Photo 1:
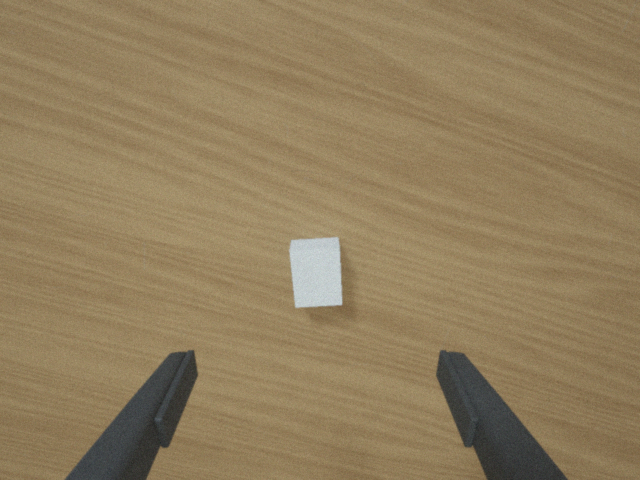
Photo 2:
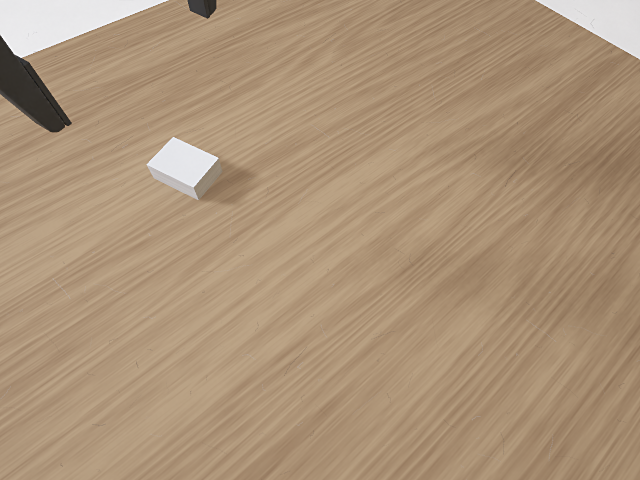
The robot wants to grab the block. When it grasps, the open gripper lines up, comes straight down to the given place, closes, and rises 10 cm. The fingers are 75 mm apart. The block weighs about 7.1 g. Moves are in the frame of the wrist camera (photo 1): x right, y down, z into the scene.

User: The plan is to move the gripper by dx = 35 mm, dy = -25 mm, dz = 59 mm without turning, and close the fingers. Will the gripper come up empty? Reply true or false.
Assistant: true

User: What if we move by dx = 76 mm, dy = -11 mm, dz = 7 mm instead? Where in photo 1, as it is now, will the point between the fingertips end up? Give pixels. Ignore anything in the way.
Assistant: [546, 321]

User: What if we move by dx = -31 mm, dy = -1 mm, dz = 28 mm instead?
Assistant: [238, 334]

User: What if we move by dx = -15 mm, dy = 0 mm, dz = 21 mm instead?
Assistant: [275, 343]

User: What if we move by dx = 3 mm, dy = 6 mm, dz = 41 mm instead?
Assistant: [324, 342]
